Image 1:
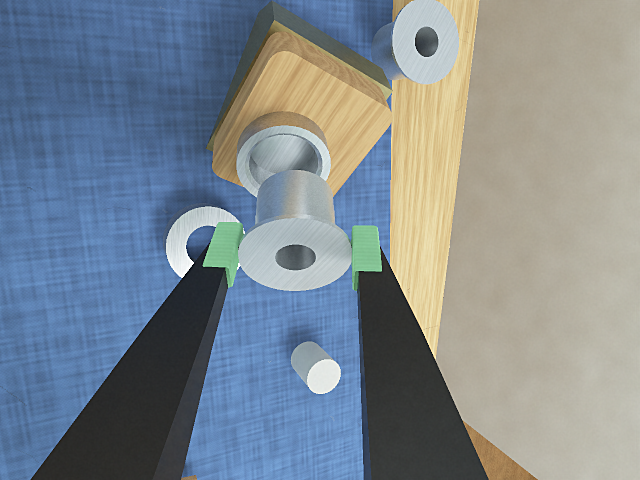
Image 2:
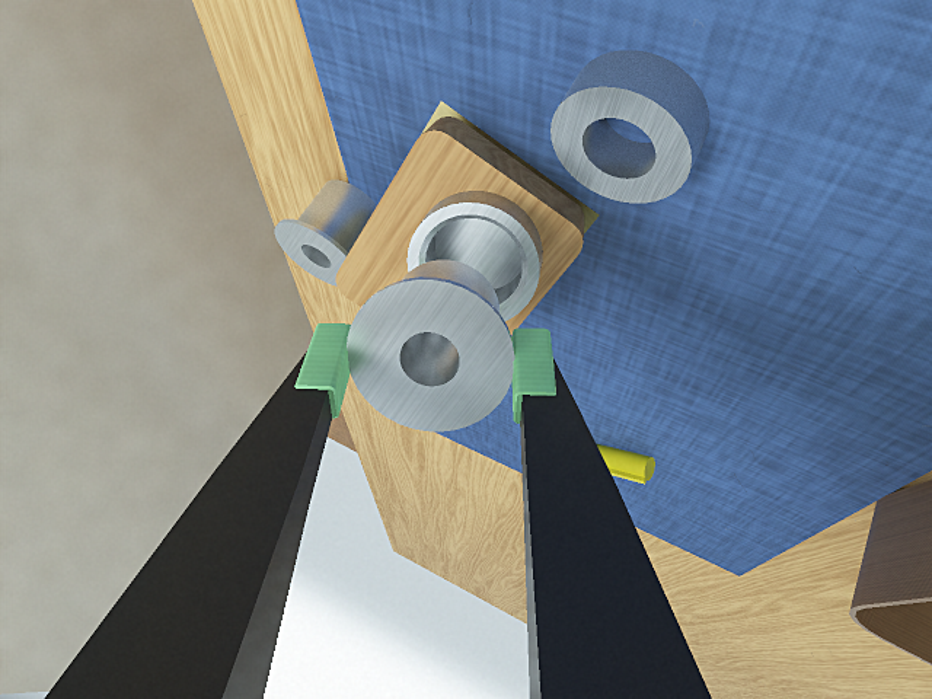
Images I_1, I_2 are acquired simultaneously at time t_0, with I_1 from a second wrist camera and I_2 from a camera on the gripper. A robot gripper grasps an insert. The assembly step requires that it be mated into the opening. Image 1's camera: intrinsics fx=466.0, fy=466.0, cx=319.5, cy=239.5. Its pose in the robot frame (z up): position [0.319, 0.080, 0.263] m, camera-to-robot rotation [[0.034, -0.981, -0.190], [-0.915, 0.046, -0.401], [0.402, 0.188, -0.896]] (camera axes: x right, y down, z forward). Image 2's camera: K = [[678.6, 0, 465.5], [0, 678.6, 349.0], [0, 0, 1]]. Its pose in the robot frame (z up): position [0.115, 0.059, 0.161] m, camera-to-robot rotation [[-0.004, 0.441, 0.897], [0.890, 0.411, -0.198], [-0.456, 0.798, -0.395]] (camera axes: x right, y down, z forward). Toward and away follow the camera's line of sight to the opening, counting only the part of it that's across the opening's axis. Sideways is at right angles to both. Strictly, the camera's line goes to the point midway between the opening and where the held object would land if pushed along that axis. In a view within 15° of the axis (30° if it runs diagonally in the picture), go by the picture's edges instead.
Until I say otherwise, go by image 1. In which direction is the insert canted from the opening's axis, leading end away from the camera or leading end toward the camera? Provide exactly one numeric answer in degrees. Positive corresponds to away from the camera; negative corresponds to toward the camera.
-4.2
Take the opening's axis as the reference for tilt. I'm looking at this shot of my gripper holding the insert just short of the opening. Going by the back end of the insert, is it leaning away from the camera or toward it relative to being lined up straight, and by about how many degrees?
Away from the camera, 4.2°
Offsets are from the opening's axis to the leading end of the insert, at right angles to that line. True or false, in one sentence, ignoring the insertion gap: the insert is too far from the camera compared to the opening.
False, it is not too far from the camera.
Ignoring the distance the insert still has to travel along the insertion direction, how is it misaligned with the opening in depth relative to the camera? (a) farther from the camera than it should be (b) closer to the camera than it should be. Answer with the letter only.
b
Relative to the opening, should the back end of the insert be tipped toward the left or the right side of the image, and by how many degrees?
Toward the right side, 4.3 degrees
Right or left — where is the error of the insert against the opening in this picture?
Right
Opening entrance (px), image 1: (284, 167)
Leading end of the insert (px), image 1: (295, 199)
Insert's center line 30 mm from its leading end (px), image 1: (295, 251)
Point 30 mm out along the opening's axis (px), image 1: (287, 207)
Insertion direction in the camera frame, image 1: [-0.11, -0.69, 0.71]
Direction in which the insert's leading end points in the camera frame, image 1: [-0.04, -0.75, 0.66]
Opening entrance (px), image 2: (472, 267)
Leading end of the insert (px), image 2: (446, 311)
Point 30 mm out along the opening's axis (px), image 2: (455, 306)
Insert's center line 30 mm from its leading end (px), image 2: (431, 354)
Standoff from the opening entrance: 28.3 mm
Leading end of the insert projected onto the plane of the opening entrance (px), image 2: (462, 274)
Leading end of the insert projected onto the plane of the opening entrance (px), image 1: (290, 162)
